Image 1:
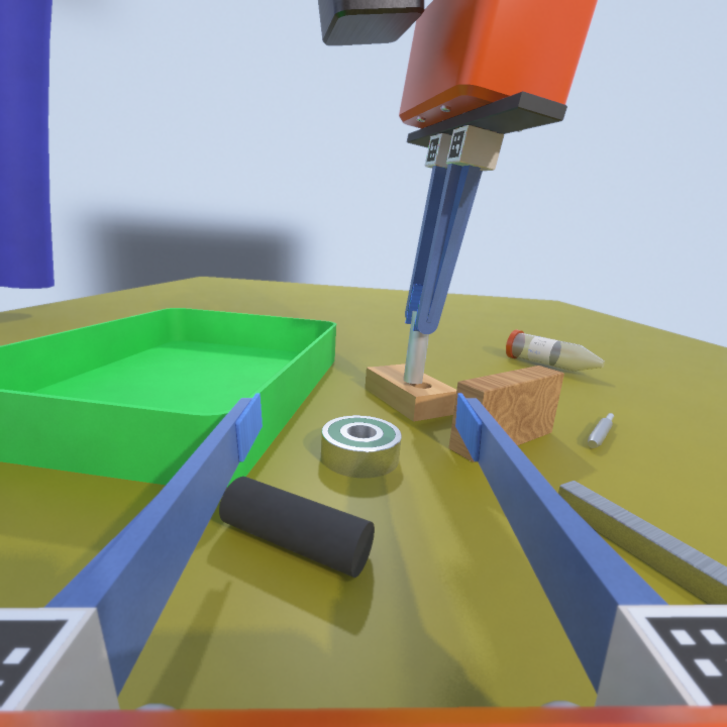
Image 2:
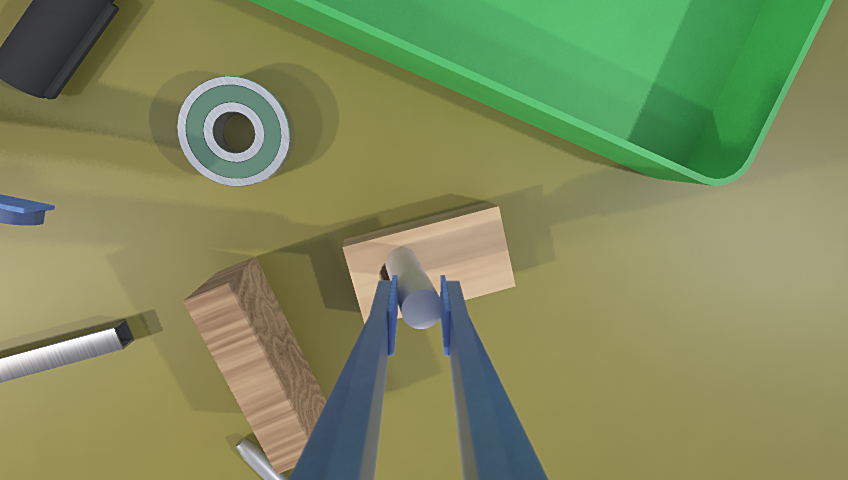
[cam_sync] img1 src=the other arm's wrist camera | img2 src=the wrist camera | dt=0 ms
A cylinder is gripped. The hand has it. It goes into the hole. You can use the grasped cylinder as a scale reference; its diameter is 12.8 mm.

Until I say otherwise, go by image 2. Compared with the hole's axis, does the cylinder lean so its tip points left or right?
Left
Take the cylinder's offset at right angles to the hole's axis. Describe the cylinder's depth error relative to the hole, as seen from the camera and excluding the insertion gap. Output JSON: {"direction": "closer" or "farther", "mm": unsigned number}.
{"direction": "closer", "mm": 5}
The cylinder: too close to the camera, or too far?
Too close
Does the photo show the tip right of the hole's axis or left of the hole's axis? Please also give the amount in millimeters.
Right, 3 mm
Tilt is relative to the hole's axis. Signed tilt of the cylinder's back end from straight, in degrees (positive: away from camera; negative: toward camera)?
+4°
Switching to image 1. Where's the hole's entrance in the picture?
(421, 384)
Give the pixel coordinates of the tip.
(412, 381)
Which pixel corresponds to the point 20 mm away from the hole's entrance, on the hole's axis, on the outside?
(424, 355)
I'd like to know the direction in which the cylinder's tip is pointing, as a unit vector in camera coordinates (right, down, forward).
[-0.11, 0.97, 0.20]
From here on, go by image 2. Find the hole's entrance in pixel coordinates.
(397, 275)
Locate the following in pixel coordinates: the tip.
(401, 262)
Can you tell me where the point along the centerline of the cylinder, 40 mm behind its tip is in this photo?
(418, 301)
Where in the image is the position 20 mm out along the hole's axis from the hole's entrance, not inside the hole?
(401, 290)
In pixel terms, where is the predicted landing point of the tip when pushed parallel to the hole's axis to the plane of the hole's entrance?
(401, 261)
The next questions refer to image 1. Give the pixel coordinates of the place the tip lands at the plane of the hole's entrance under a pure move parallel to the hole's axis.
(412, 384)
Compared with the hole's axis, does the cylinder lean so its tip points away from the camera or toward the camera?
Toward
